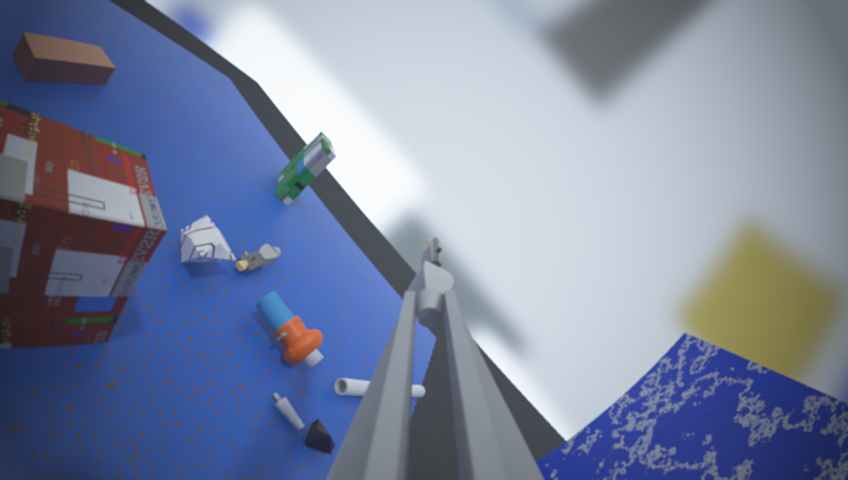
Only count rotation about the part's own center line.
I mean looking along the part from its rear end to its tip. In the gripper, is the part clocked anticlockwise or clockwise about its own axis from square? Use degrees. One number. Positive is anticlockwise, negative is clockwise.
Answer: -30
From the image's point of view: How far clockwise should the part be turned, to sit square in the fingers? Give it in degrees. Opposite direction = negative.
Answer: -30
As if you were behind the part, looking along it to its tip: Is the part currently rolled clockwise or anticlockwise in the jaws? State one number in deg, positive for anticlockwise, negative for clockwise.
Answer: -30
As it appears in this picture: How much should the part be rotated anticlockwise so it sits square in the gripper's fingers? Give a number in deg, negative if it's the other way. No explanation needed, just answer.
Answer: 30
